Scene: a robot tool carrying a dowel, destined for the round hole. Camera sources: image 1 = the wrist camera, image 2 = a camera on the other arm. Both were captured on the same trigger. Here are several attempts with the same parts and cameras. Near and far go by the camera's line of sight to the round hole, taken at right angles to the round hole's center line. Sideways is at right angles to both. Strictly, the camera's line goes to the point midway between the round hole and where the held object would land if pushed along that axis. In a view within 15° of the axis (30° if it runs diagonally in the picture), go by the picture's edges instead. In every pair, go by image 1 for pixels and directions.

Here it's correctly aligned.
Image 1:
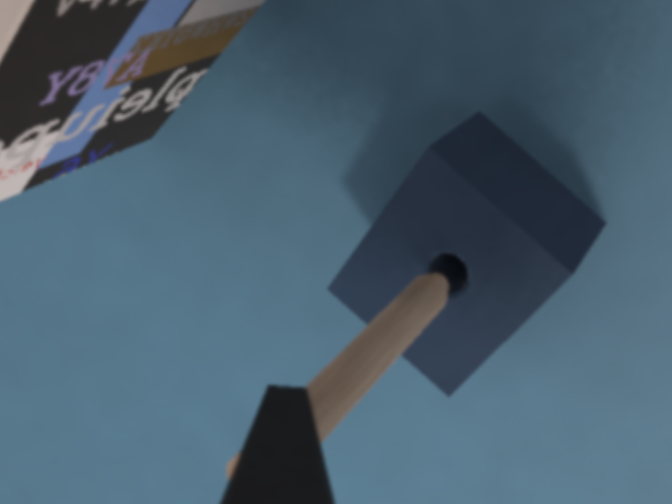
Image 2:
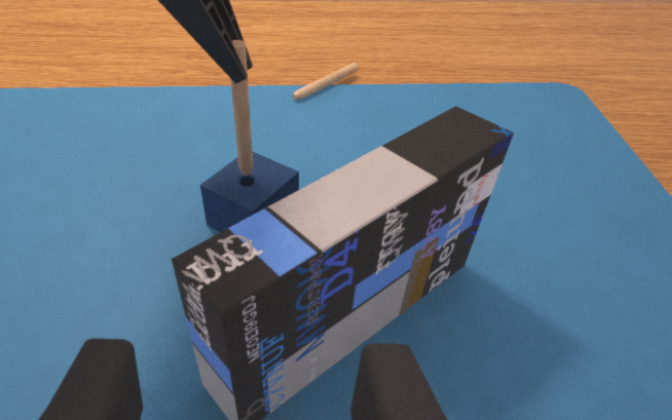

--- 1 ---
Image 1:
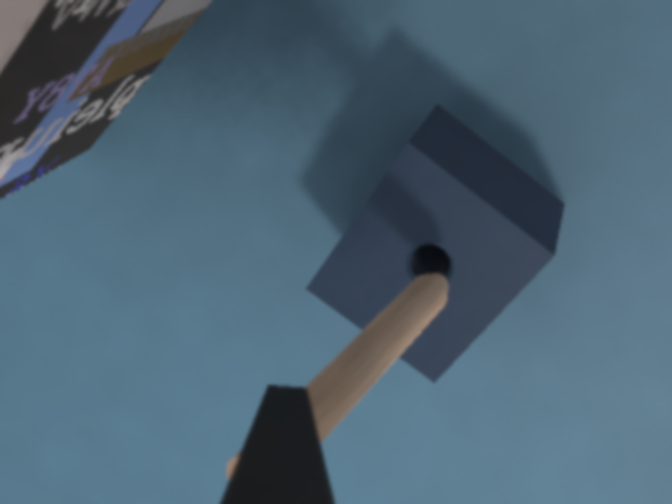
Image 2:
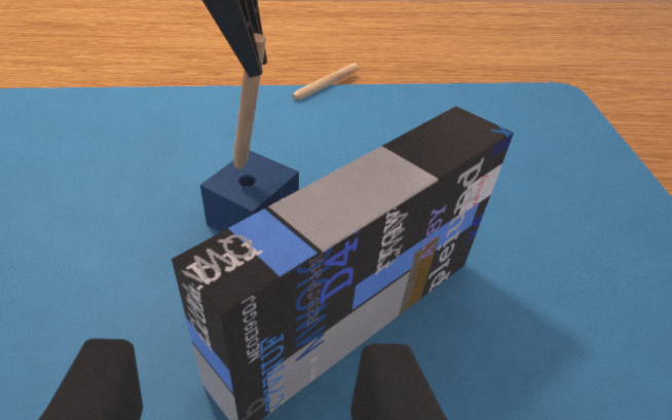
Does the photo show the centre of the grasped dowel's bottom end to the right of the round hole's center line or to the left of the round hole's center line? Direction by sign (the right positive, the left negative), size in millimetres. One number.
+3
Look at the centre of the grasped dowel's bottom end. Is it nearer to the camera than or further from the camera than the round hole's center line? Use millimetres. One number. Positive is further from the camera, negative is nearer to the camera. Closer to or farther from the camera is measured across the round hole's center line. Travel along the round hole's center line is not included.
-1
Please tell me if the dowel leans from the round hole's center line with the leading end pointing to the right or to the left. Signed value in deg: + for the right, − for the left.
+10
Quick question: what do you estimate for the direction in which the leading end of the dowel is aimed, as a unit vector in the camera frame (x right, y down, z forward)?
[0.46, -0.52, 0.72]
